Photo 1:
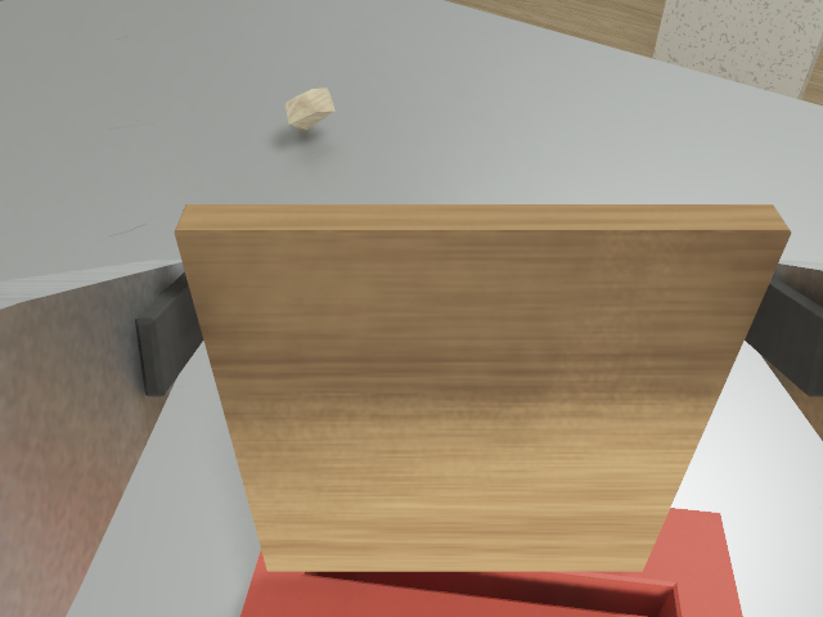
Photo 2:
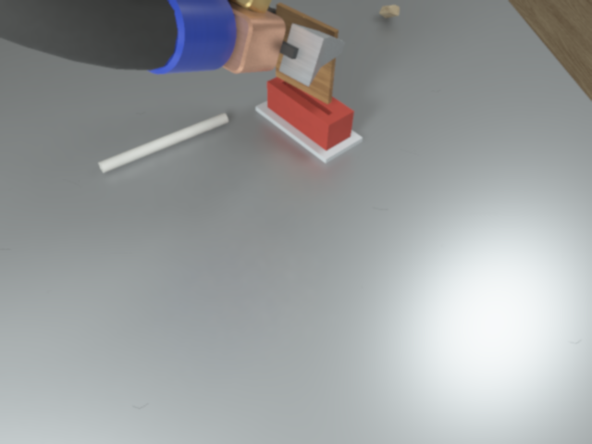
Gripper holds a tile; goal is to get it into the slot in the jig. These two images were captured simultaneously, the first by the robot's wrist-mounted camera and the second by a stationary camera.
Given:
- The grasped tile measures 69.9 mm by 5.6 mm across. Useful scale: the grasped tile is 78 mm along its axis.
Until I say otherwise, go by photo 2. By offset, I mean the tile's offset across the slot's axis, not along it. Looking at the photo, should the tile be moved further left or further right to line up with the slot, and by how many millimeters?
Further right, 4.2 mm

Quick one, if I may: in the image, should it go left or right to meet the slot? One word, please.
right

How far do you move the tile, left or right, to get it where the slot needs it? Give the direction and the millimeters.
4.2 mm right

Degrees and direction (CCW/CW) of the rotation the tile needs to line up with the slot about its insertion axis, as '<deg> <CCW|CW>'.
7 CW

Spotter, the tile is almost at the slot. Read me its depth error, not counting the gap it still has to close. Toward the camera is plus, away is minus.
-5.2 mm

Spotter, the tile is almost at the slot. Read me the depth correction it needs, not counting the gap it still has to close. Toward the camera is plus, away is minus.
+5.2 mm

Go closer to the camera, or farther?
Closer.
